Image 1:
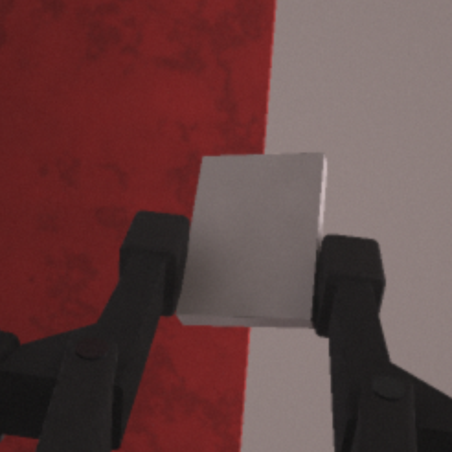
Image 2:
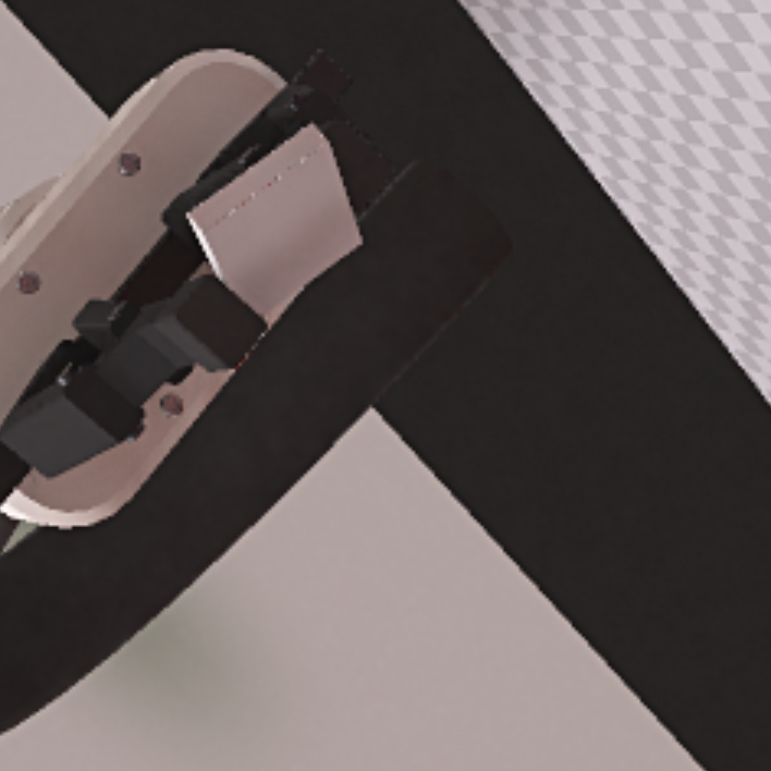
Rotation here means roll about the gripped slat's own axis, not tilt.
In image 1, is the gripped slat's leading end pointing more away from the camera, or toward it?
Away
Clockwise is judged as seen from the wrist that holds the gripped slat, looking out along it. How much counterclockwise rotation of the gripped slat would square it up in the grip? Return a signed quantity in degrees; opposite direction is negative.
-15
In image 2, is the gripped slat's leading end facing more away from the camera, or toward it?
Toward
